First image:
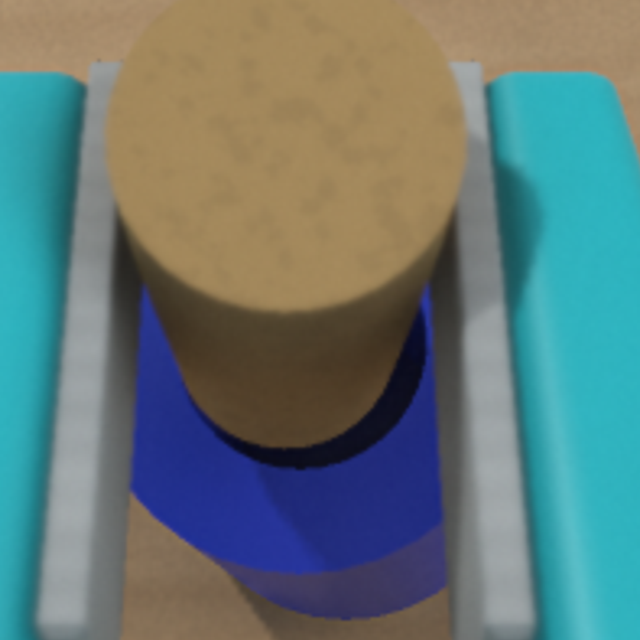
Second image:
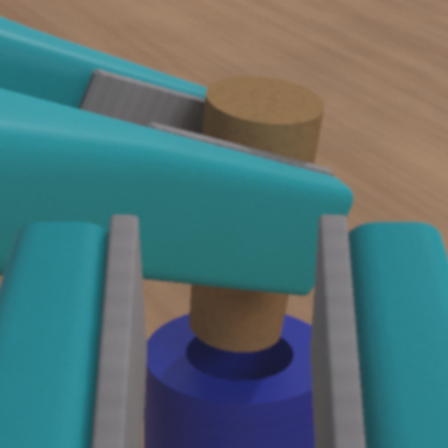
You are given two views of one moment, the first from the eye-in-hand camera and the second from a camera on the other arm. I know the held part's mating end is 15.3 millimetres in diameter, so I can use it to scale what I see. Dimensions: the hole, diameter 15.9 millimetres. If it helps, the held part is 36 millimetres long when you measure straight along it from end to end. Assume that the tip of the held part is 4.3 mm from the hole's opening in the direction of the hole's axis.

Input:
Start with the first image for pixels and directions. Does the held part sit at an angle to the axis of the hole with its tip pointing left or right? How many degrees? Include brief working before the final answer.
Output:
Tip at (285, 334)
30 mm back along its center line: (285, 175)
If it were straight, that would be at (224, 206)
The difference has a component of 60.4 px right
At about 21.02 px/mm, that's 60.4 / 21.02 = 2.9 mm
Its tail end leans asin(2.9 / 30) = 6° that way, so its tip points left
=> 6 deg left

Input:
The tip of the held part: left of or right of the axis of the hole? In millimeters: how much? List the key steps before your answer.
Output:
Tip at (285, 334), hole at (301, 339)
Gap along the axis ≈ 4.3 mm
Pushed straight in, it lands at (292, 348)
Its miss has a component of 9.2 px left
Scale that way ≈ 15.77 px/mm
Offset = 9.2 / 15.77 = 0.6 mm
=> 0.6 mm left

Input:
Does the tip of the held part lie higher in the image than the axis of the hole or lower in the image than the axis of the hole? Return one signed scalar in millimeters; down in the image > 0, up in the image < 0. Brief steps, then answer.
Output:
Tip at (285, 334), hole at (301, 339)
Gap along the axis ≈ 4.3 mm
Pushed straight in, it lands at (292, 348)
Its miss has a component of 8.4 px down in the image
Scale that way ≈ 15.99 px/mm
Offset = 8.4 / 15.99 = 0.5 mm
=> 0.5

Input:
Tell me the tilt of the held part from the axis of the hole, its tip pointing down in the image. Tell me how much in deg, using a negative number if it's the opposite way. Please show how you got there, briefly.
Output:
Tip at (285, 334)
30 mm back along its center line: (285, 175)
If it were straight, that would be at (224, 206)
The difference has a component of 30.5 px up in the image
At about 20.69 px/mm, that's 30.5 / 20.69 = 1.5 mm
Its tail end leans asin(1.5 / 30) = 3° that way, so its tip points down in the image
=> 3
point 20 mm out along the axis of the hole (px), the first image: (268, 265)
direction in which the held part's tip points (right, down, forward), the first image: [0.00, 0.44, 0.90]
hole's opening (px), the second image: (239, 352)
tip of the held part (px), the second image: (235, 325)
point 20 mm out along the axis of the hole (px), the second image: (243, 228)
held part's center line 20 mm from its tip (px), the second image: (251, 204)
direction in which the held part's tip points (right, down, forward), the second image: [-0.11, 0.91, 0.39]
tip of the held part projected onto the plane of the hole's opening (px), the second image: (234, 351)

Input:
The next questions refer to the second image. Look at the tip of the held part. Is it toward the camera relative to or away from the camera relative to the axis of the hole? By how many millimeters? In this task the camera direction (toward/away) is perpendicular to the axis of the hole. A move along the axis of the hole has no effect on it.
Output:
0.3 mm away

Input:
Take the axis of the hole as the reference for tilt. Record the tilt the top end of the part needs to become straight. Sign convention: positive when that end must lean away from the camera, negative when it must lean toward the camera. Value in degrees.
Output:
3°
